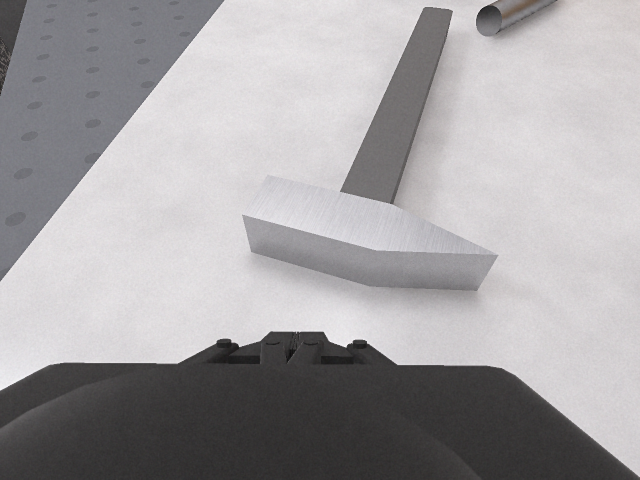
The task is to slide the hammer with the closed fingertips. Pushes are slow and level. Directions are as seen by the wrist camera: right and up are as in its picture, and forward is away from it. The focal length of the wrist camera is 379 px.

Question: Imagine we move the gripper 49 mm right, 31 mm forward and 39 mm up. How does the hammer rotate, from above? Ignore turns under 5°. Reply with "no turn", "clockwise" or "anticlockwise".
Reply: anticlockwise
